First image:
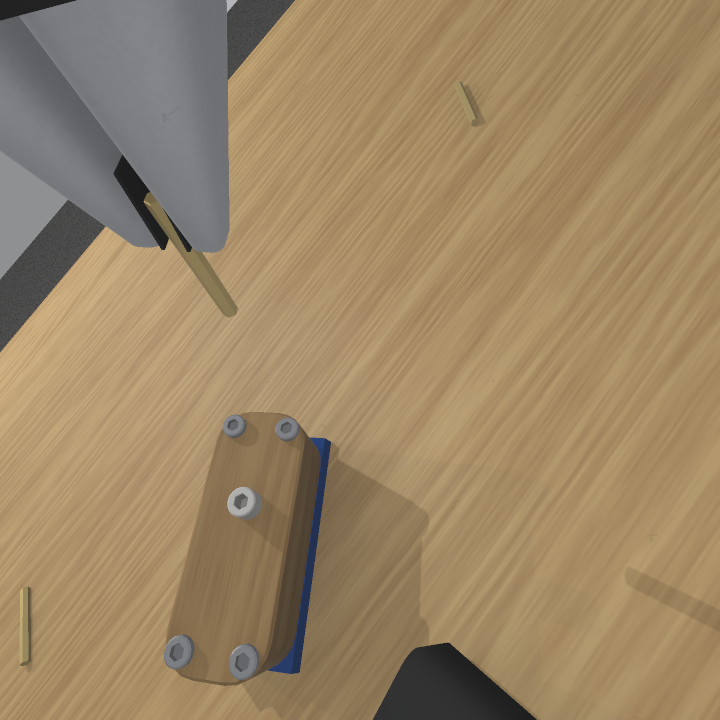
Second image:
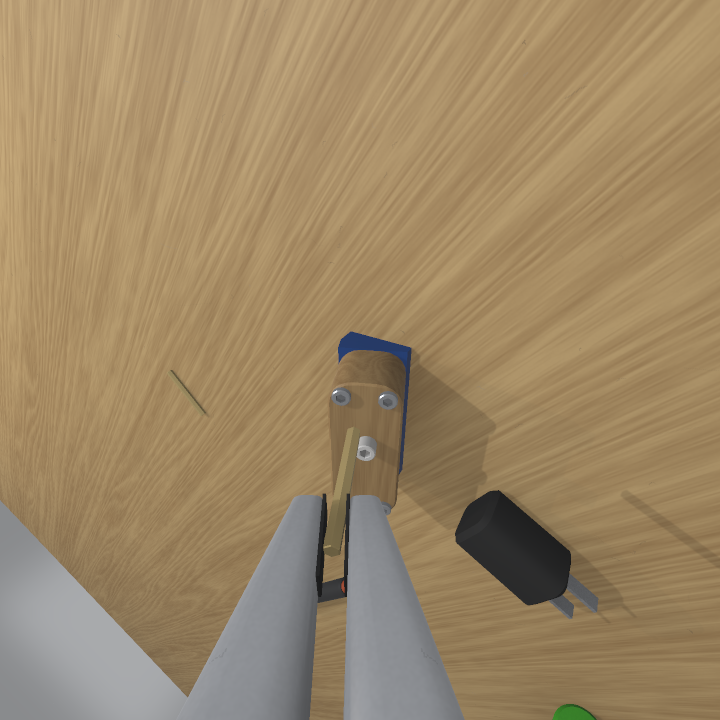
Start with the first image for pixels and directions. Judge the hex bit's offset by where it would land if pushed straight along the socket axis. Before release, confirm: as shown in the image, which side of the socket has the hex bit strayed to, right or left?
Right
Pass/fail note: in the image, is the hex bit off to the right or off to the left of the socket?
Off to the right
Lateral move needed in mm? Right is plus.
-4.8 mm
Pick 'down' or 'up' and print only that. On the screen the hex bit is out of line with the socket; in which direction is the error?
up
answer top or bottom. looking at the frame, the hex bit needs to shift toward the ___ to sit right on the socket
bottom
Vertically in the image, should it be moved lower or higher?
Lower
